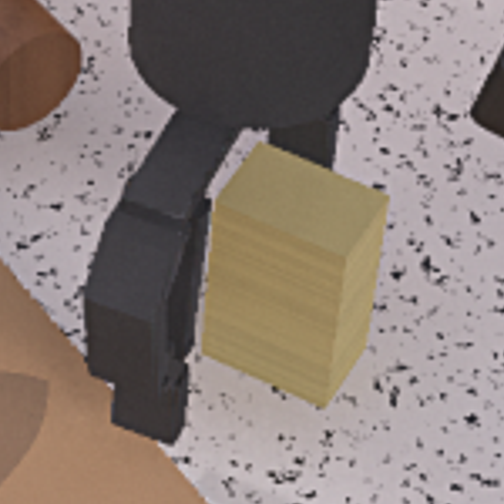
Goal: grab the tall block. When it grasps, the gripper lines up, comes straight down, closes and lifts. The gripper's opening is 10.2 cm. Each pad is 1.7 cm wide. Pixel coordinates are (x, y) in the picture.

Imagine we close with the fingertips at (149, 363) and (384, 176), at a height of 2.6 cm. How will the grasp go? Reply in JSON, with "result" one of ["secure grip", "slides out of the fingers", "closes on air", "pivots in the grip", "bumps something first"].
{"result": "secure grip"}
